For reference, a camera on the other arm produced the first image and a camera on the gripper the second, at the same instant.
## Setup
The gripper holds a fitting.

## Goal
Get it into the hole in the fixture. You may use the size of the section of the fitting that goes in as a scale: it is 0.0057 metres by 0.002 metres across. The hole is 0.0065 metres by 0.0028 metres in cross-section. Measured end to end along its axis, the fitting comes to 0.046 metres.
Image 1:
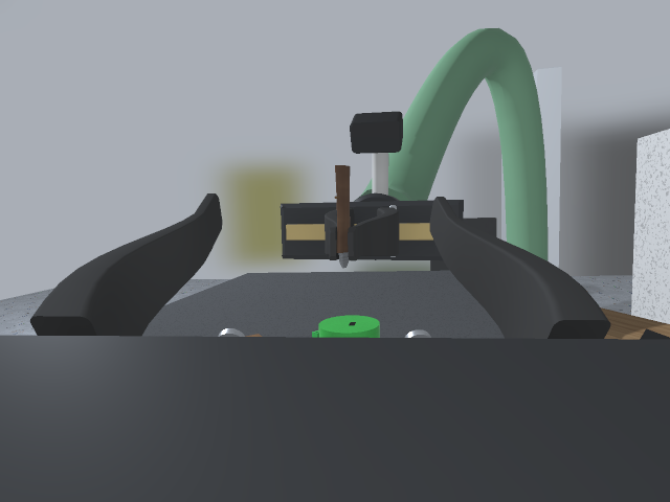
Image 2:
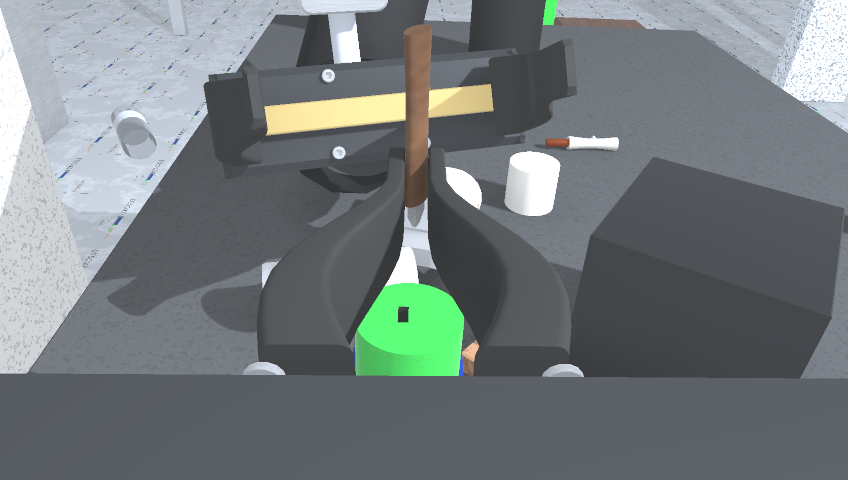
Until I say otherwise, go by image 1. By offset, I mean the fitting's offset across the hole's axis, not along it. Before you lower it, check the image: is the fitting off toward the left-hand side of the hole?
Yes

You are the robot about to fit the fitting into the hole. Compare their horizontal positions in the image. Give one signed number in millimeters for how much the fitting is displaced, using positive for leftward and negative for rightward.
+2.7 mm

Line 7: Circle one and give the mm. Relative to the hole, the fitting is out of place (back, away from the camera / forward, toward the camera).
Forward, toward the camera, 1.1 mm

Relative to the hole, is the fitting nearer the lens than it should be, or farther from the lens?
Nearer

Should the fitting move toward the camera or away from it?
away
